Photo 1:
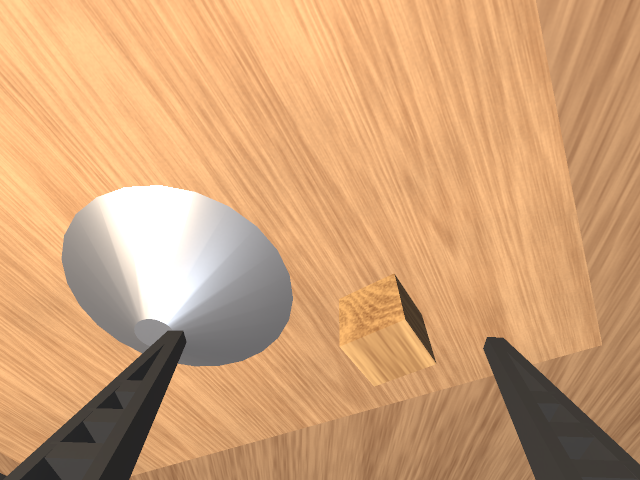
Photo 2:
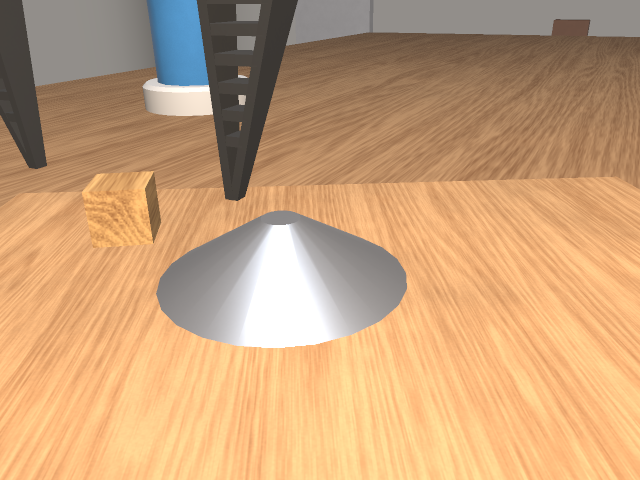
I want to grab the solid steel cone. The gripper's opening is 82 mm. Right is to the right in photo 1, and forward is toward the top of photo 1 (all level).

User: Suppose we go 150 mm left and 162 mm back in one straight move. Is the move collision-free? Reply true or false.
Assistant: true
